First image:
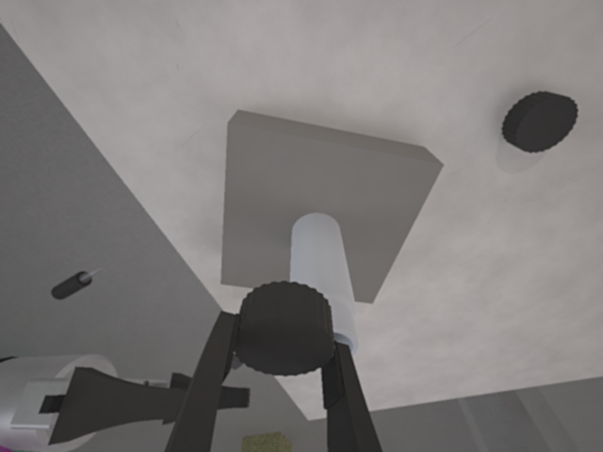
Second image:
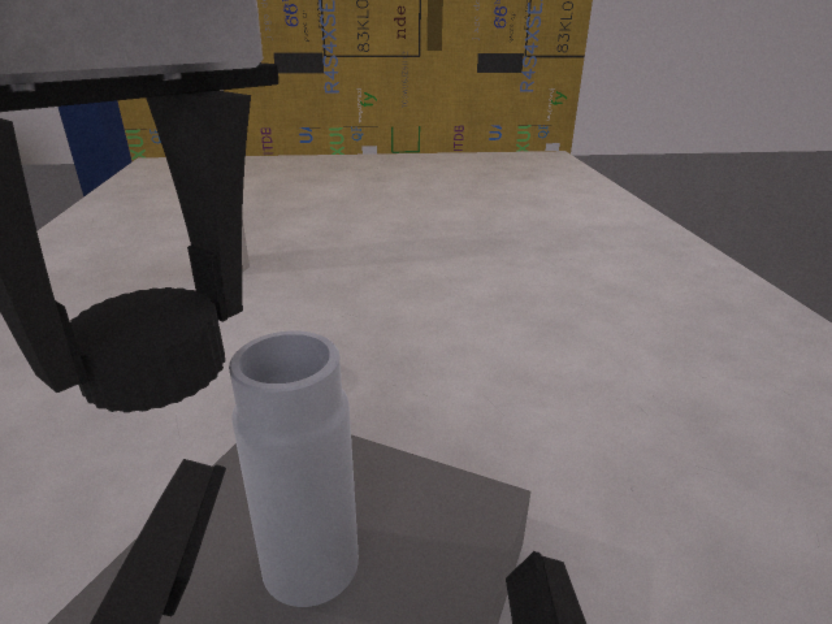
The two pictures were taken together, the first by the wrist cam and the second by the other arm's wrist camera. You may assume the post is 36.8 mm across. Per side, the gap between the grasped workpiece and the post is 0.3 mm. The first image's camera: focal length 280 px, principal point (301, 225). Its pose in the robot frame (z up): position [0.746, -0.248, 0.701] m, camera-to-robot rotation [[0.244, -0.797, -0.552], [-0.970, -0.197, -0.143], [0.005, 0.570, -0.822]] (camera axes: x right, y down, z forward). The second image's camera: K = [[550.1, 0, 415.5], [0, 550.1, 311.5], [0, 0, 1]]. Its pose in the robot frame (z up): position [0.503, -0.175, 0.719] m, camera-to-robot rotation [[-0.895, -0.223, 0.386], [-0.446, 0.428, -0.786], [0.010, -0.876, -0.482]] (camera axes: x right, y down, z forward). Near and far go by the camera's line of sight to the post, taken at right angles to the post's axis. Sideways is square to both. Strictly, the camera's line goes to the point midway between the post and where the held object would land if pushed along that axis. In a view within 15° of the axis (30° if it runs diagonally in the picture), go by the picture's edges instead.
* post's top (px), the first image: (325, 348)
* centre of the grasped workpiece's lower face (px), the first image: (286, 312)
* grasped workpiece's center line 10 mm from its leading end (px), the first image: (284, 331)
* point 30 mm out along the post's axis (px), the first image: (330, 409)
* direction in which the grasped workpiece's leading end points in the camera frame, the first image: [0.01, -0.57, 0.82]
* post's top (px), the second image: (285, 357)
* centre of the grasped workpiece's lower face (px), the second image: (156, 369)
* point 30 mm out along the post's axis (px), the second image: (275, 277)
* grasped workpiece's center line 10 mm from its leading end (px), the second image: (148, 342)
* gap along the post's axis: 3.3 mm
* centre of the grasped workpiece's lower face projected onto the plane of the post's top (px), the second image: (158, 377)
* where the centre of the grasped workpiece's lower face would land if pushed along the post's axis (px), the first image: (286, 307)
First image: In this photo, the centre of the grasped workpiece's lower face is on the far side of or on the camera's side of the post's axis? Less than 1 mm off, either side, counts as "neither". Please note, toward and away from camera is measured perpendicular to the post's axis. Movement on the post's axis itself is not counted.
camera's side
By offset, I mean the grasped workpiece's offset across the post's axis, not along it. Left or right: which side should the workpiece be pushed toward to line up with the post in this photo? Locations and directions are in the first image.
right
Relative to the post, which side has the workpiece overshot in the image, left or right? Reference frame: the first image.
Left
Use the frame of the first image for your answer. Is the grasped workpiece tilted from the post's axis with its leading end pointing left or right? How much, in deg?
0.9° right
